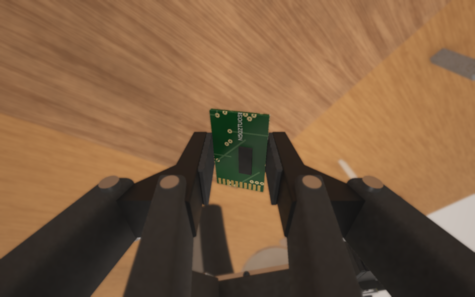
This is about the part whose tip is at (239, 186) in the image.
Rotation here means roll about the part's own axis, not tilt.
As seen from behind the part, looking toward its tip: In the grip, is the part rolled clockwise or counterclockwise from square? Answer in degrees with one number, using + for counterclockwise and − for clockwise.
-15.8
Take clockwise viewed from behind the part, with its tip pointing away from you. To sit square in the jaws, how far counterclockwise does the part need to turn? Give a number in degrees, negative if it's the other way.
15.8
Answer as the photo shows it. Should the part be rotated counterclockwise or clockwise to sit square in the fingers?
Counterclockwise
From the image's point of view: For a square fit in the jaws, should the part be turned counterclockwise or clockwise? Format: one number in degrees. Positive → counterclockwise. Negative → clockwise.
15.8
